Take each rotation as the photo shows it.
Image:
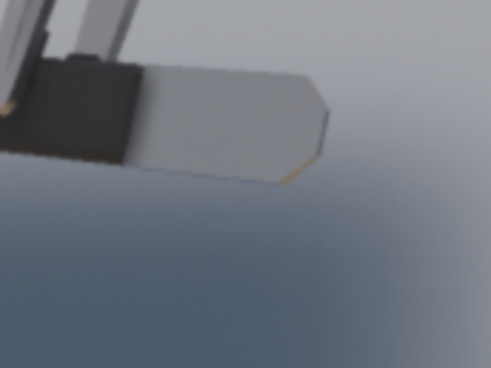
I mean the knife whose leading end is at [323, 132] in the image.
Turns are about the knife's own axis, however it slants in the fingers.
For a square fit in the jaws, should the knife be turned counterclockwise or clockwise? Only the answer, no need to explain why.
clockwise
